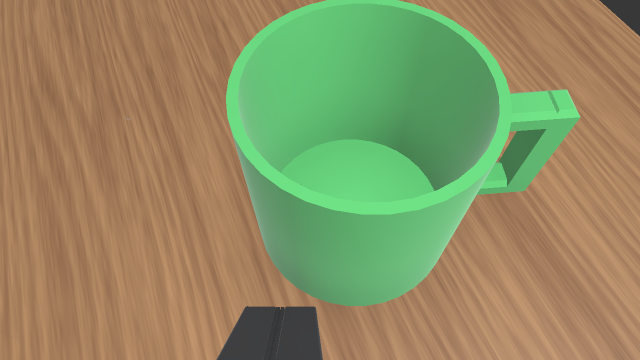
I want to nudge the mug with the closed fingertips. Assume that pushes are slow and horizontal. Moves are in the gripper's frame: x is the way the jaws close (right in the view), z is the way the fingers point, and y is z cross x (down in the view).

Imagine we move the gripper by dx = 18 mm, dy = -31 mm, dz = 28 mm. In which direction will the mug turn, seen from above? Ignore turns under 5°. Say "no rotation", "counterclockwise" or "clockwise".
no rotation

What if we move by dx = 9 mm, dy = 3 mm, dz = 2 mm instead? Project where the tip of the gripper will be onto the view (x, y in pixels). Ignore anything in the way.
(317, 333)

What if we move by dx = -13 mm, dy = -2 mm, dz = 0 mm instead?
(228, 318)

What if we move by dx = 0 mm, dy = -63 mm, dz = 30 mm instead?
(287, 73)

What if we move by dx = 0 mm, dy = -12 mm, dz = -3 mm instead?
(278, 287)

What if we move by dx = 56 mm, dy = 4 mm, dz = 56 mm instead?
(445, 261)

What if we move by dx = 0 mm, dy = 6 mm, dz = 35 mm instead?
(291, 289)

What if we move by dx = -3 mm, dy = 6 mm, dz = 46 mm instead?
(286, 275)
